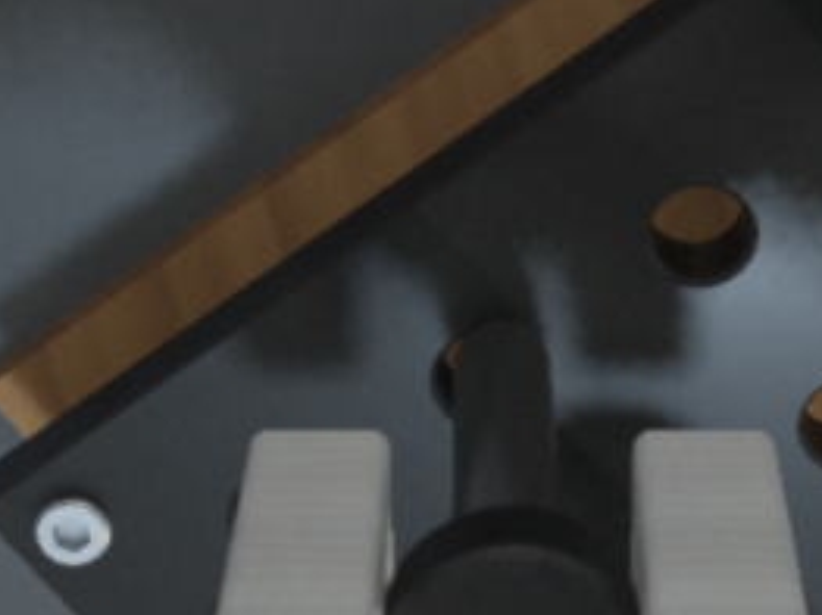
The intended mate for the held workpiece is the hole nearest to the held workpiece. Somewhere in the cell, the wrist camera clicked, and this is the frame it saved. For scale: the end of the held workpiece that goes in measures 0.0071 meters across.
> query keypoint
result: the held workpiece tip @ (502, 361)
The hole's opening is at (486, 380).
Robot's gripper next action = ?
Swing the held workpiece's tail end 2° further from the camera, pivoting on its tip. Move the held workpiece 1.1 mm to the left and 2.3 mm further from the camera. Then slide it straight in.

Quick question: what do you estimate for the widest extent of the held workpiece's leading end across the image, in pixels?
76 px

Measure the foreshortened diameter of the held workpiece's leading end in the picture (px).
69 px

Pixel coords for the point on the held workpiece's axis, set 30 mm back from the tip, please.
(509, 583)

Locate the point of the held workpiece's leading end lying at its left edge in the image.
(464, 361)

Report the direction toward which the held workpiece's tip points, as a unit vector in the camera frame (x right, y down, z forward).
[-0.02, -0.27, 0.96]

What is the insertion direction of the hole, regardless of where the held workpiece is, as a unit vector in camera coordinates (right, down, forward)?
[0.00, -0.31, 0.95]

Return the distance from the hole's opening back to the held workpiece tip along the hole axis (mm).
1.3 mm

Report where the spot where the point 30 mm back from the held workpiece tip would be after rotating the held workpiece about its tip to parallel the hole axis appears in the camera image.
(501, 601)

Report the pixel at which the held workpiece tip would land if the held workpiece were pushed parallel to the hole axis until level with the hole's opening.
(502, 353)
